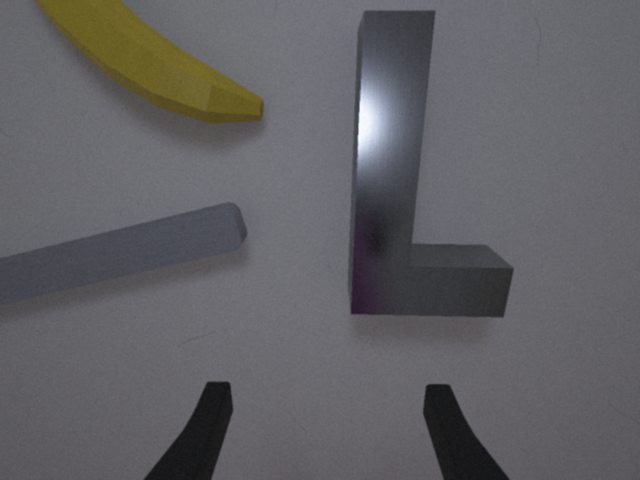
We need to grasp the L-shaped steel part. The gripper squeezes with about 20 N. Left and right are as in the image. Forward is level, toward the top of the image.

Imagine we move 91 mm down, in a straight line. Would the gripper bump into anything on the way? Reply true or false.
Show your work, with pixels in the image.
Path of the gripper's tip: [327, 397] to [327, 276]
Height above the table: 99 mm to 8 mm
After 67 mm, a finger hits the L-shaped steel part at [404, 306].
Answer: true
